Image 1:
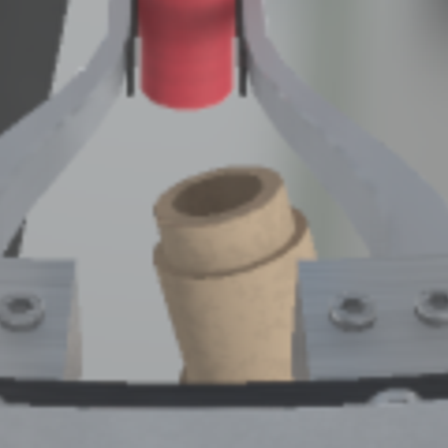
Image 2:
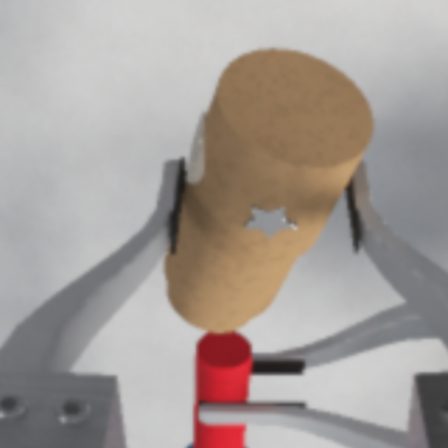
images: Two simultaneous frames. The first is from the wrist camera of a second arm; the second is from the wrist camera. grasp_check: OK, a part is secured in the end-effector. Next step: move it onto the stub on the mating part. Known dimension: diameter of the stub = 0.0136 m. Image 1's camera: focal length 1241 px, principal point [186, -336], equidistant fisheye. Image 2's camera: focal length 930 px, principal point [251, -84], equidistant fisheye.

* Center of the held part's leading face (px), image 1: [217, 194]
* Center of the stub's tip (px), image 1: [186, 84]
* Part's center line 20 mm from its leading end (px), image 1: [245, 298]
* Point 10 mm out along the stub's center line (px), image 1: [186, 139]
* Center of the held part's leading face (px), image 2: [212, 292]
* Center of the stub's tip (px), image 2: [224, 348]
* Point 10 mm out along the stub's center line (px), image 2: [225, 319]
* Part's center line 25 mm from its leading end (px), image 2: [241, 228]
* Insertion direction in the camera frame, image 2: [-0.06, 0.94, 0.33]
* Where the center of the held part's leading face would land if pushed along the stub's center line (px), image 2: [209, 362]
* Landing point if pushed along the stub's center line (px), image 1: [219, 73]
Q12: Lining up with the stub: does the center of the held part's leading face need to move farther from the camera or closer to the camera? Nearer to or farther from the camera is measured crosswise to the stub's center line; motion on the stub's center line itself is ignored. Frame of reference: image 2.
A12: Farther
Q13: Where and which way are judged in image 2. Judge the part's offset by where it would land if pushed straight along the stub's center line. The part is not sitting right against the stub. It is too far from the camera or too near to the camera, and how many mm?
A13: Too near to the camera, by 5 mm.
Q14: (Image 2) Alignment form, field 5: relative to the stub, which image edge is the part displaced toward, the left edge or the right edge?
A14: Left edge
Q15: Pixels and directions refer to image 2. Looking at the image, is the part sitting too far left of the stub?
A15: Yes
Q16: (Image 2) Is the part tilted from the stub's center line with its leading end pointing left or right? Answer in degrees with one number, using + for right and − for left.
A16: -12
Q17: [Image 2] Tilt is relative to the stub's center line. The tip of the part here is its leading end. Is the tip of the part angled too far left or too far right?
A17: Too far left
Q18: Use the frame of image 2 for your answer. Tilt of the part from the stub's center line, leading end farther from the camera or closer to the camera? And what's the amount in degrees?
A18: 14° farther
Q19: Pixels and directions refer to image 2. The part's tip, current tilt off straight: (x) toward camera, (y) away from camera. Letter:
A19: y
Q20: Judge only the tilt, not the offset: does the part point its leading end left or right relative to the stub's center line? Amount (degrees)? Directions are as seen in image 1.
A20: 14° left
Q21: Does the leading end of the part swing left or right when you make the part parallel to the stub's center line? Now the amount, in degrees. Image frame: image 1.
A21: 14° right
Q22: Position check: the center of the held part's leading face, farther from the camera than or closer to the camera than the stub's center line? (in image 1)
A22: Farther
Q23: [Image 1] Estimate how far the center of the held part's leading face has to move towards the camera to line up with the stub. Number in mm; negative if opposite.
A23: +3
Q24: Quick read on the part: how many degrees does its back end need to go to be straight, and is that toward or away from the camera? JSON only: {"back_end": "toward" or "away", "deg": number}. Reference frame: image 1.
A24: {"back_end": "away", "deg": 13}
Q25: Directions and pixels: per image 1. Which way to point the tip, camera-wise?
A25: Toward the camera.
